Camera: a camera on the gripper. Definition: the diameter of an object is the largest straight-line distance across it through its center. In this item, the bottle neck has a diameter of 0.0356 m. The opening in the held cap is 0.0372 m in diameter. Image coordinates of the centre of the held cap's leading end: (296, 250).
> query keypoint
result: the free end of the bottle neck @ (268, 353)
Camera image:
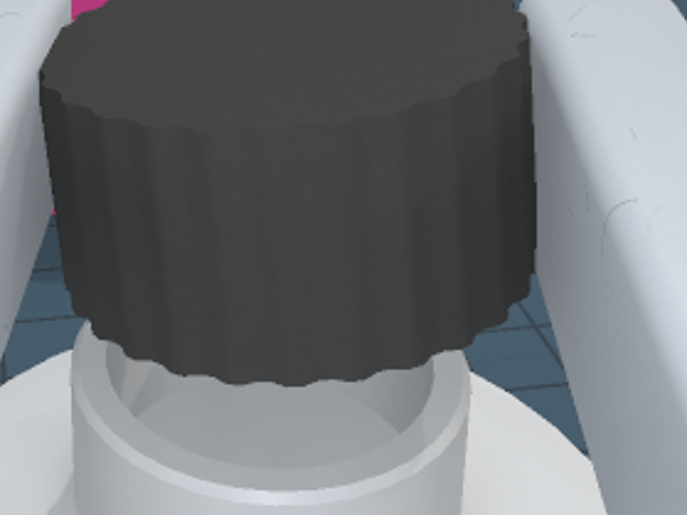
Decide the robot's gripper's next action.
Tilt the held cap's rear end 6° to the right and 4° toward the viewer, pivoting on its leading end. Move the held cap 2 mm to the left and 1 mm toward the viewer. Then slide it straight on.
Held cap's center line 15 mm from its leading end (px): (282, 91)
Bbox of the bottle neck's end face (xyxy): [79, 248, 461, 490]
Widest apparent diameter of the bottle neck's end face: 384 px
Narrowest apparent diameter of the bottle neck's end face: 241 px
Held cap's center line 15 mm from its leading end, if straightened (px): (301, 96)
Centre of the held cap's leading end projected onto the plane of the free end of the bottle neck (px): (293, 345)
